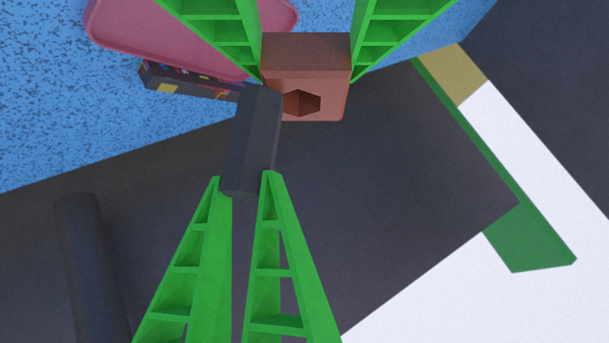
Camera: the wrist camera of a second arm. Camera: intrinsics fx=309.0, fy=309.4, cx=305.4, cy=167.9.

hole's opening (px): (298, 104)
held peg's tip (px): (263, 96)
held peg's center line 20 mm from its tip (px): (253, 149)
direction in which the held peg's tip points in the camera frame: [0.12, -0.95, 0.30]
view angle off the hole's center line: 57 degrees
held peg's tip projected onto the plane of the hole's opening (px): (263, 93)
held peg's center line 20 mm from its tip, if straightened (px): (260, 148)
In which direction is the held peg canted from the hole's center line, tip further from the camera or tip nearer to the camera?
nearer
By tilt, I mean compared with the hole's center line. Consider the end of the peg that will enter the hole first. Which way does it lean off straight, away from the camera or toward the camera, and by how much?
Toward the camera, 4°
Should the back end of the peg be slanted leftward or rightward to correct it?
It should be slanted rightward.
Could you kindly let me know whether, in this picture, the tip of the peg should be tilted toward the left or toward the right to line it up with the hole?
The tip should be tilted toward the left.
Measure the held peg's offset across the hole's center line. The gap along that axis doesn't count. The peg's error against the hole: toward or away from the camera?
Toward
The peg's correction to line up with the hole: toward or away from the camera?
Away
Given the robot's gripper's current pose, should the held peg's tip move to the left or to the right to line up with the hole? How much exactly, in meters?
0.0128 m right
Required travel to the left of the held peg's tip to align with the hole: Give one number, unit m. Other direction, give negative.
-0.0128
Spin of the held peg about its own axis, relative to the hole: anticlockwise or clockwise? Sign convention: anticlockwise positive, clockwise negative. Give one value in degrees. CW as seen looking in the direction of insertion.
0
